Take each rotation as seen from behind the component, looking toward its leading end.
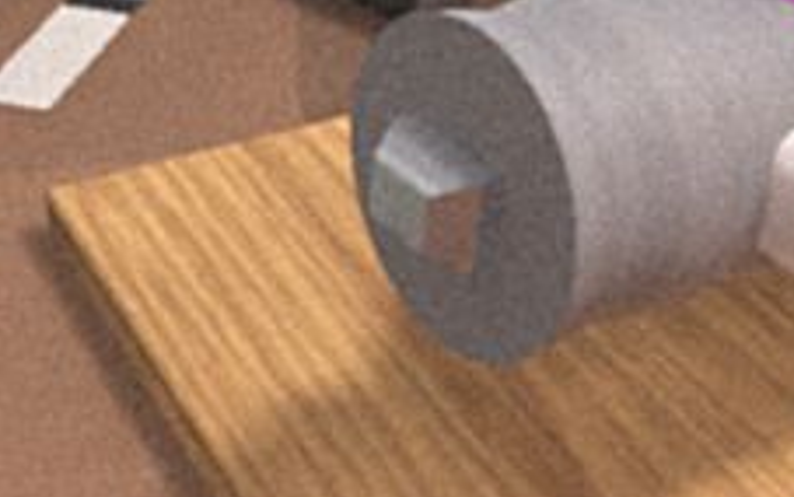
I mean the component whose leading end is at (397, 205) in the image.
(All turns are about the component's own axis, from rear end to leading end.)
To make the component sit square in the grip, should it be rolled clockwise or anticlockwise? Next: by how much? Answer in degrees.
28° clockwise
